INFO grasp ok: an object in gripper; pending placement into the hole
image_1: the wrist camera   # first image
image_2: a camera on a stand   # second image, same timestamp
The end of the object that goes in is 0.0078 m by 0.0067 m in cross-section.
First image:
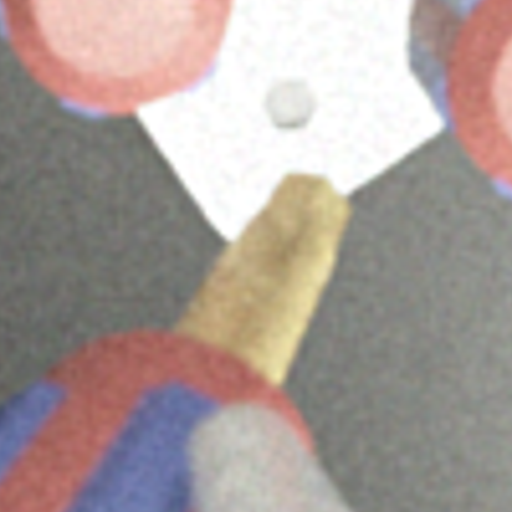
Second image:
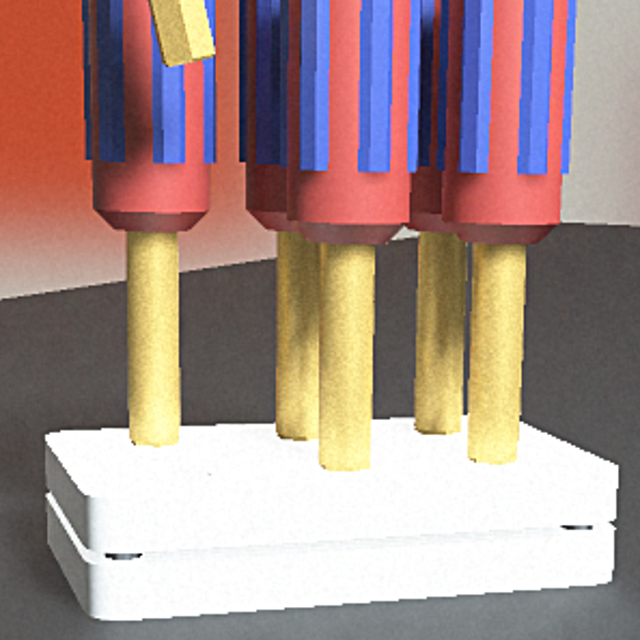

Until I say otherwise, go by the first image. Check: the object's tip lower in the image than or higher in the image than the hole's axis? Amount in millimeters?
0 mm

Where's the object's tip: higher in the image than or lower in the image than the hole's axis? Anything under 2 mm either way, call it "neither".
neither

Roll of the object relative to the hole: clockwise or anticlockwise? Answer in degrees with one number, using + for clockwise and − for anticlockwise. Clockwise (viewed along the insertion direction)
4

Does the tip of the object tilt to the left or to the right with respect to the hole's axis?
Right

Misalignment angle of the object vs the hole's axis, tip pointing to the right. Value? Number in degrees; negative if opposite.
11

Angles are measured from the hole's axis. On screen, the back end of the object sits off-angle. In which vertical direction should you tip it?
Up

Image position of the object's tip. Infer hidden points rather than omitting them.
(306, 205)

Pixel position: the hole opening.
(290, 104)

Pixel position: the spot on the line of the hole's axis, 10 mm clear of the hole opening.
(291, 118)

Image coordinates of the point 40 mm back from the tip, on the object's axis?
(186, 427)

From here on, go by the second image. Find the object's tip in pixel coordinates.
(189, 62)

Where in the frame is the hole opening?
(186, 474)

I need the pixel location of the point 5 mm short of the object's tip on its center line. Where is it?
(180, 24)

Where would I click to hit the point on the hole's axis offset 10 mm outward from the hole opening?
(186, 404)

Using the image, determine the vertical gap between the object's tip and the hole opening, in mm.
56 mm

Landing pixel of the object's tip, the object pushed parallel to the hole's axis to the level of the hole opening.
(192, 474)

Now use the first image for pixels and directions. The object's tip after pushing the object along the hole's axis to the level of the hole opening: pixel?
(296, 101)

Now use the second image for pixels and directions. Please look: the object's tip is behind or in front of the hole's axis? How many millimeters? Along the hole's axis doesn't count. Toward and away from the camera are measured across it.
0 mm
